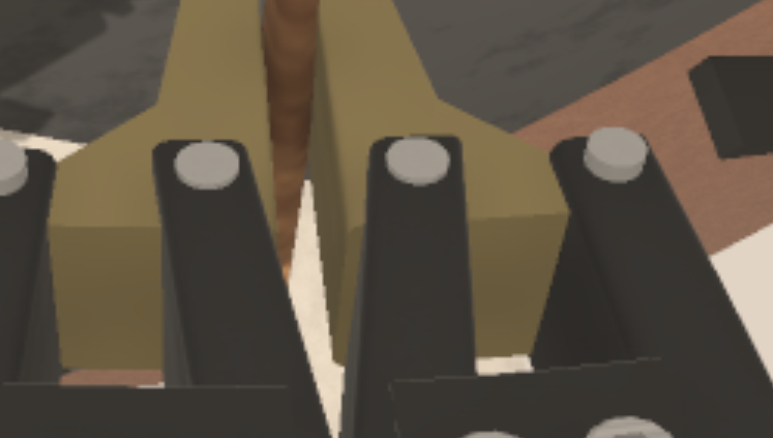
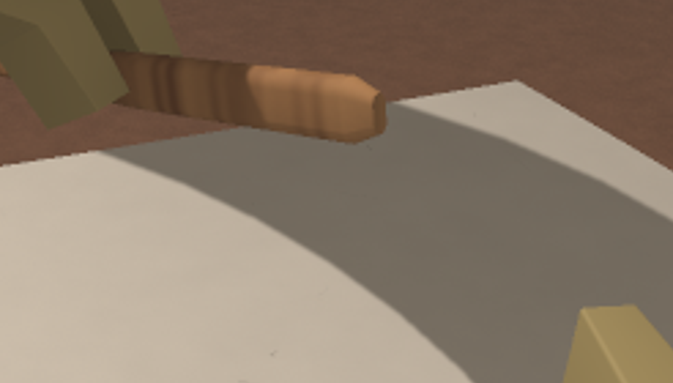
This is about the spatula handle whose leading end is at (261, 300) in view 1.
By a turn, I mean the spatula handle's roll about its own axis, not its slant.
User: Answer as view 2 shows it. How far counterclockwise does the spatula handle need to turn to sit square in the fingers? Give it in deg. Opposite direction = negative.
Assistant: 10
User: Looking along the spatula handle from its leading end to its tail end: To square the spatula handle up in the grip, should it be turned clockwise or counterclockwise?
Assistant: counterclockwise
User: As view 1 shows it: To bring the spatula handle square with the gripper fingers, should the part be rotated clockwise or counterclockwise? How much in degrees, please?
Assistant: 10 degrees clockwise
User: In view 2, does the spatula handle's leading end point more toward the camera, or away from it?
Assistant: toward
